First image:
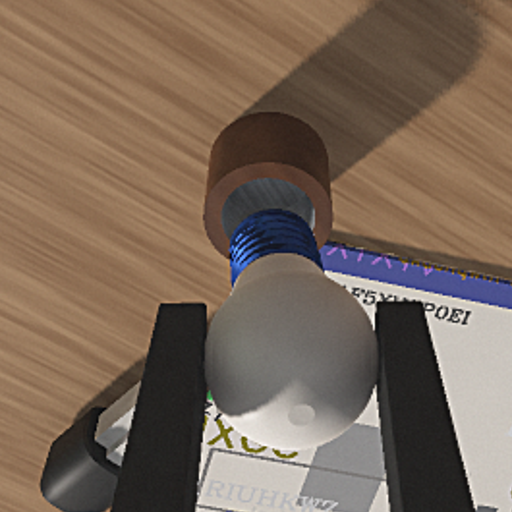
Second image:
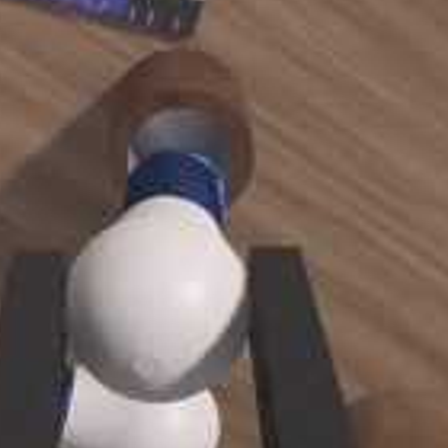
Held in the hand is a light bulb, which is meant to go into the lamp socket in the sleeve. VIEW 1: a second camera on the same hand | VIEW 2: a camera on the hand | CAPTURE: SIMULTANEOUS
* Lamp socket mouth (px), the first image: (268, 218)
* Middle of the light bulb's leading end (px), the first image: (272, 245)
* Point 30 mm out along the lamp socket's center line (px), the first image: (266, 339)
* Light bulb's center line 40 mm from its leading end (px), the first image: (301, 414)
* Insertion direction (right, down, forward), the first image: [-0.02, -0.46, 0.89]
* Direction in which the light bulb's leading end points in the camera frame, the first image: [-0.11, -0.38, 0.92]
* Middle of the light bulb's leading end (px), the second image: (176, 189)
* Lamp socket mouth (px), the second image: (180, 158)
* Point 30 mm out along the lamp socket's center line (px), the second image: (184, 256)
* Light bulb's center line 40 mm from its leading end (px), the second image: (148, 365)
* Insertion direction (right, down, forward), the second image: [0.02, -0.47, 0.88]
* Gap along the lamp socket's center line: 8.8 mm
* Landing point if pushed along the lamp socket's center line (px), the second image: (176, 163)
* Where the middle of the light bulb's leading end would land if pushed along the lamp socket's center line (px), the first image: (272, 214)
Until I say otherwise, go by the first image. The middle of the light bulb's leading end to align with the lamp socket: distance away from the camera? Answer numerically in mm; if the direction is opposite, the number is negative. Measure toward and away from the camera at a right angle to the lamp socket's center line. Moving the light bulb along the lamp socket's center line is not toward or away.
0.8
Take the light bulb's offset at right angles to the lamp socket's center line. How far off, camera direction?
0.8 mm too close to the camera.
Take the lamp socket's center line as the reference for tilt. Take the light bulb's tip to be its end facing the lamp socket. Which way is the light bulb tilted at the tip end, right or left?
Left
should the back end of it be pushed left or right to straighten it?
left
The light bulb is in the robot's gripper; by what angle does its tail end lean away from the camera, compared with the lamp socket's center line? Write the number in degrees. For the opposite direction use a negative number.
-5
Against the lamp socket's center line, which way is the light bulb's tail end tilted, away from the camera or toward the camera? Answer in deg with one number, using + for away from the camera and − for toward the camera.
-5
